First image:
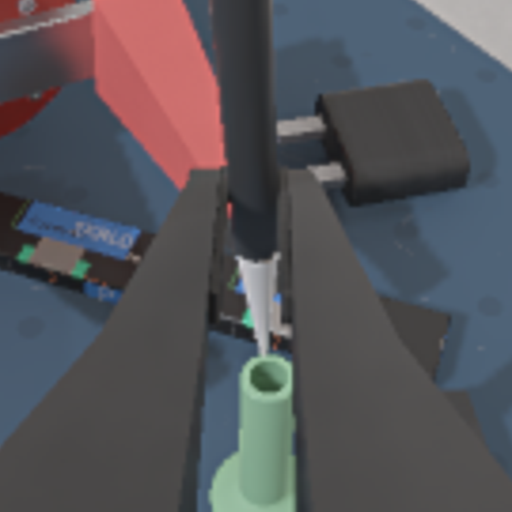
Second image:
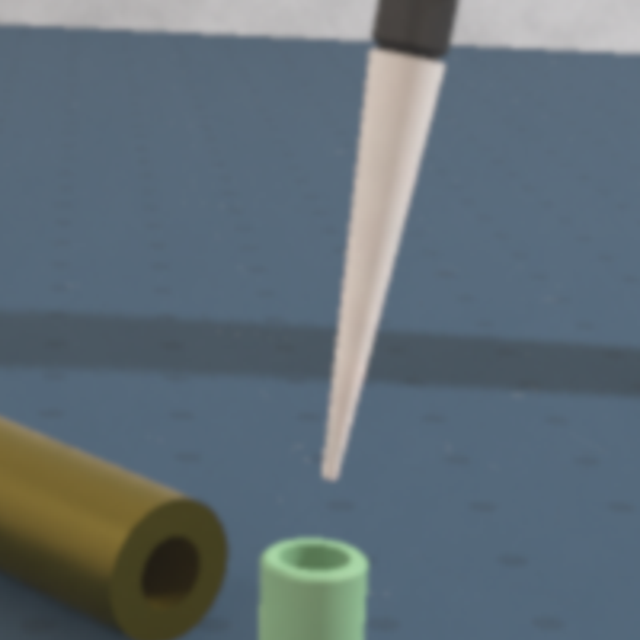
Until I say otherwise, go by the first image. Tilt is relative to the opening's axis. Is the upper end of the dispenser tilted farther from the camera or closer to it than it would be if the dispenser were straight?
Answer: closer

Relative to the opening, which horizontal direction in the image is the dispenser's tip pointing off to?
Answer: Right

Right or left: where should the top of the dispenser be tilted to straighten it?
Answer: right

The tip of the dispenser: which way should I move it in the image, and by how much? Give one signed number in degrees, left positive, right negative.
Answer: 3°

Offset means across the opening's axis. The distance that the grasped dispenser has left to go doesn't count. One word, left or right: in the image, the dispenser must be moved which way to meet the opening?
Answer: right
